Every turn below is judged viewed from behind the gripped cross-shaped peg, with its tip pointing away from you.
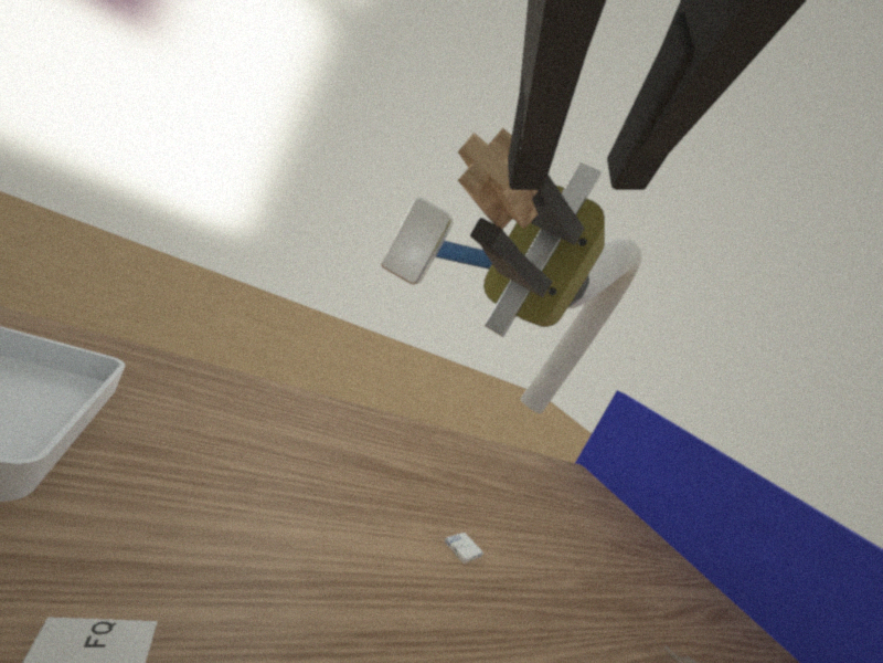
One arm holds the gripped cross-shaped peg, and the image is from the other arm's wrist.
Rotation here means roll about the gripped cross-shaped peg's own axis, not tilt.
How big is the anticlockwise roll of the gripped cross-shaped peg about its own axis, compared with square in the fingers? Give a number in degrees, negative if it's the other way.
14
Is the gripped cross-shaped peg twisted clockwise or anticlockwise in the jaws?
Anticlockwise
